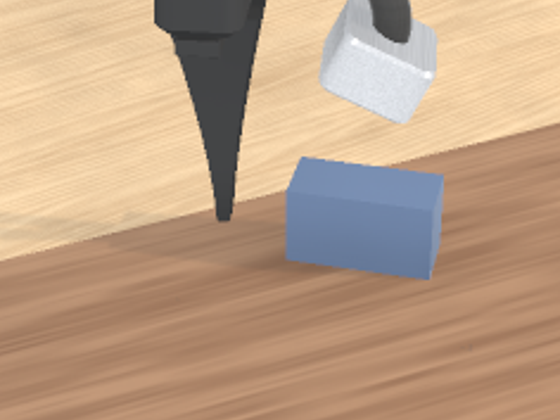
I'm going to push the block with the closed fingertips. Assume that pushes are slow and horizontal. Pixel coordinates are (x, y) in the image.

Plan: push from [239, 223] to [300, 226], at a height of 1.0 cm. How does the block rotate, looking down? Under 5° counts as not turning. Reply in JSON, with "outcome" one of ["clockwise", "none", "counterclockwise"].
{"outcome": "none"}
